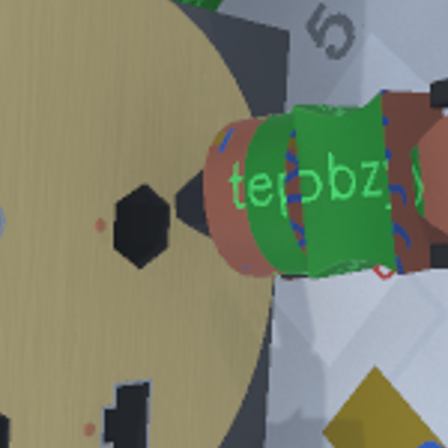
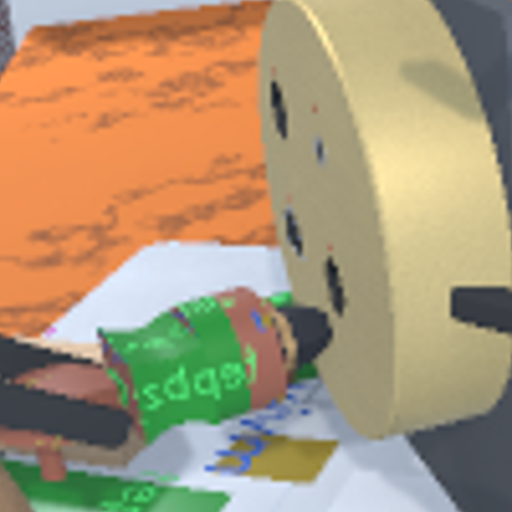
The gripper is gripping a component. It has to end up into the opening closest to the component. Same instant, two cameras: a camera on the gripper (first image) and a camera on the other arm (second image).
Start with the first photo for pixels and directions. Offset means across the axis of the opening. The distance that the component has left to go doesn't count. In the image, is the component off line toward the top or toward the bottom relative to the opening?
Toward the top
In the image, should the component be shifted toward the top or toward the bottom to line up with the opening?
Toward the bottom
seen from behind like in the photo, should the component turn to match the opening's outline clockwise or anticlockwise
clockwise
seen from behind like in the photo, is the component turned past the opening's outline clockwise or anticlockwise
anticlockwise
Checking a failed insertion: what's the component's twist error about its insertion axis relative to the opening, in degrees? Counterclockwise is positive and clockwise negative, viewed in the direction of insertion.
5°
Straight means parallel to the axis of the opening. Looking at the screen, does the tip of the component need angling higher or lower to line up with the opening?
Higher
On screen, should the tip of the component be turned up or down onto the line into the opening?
up
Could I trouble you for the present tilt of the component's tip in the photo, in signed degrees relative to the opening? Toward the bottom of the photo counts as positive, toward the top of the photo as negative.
+8°
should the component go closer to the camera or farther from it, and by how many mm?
closer to the camera, 5.9 mm
